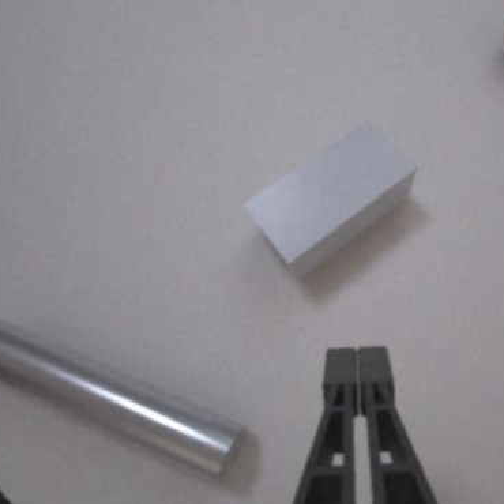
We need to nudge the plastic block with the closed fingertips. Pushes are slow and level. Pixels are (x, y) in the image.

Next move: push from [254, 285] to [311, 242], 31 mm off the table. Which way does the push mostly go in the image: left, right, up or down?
right

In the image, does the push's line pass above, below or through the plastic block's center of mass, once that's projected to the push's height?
Below it

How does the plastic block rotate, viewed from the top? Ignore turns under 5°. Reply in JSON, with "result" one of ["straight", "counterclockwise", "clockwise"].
{"result": "counterclockwise"}
